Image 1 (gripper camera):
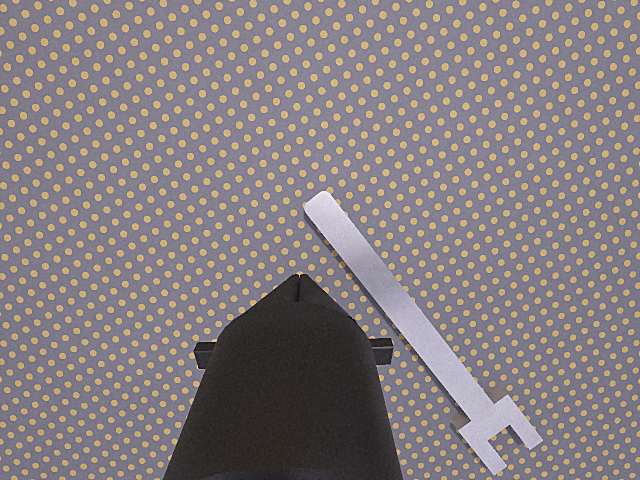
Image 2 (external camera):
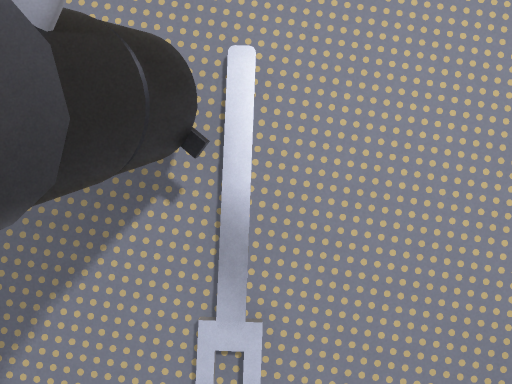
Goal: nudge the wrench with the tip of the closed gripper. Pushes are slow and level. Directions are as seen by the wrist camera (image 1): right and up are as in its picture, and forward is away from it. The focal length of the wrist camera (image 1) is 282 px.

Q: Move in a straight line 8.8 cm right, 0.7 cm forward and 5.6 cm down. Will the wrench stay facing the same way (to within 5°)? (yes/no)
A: yes
